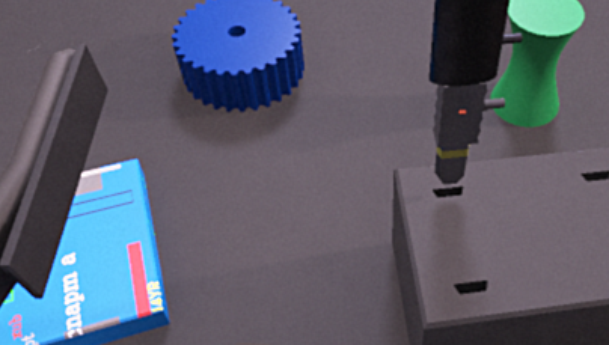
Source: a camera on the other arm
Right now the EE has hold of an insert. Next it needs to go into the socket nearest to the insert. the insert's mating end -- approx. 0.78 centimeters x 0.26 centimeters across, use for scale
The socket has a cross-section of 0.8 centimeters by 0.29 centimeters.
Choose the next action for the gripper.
It's lined up and straight, so slide it straight in.
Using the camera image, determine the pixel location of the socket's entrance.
[448, 192]
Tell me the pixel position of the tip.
[449, 182]
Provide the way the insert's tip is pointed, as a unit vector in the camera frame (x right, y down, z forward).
[-0.05, 0.63, 0.78]
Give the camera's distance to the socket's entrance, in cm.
17.7 cm
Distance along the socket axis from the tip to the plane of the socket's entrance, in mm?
4.1 mm
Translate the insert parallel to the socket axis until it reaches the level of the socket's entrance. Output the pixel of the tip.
[448, 192]
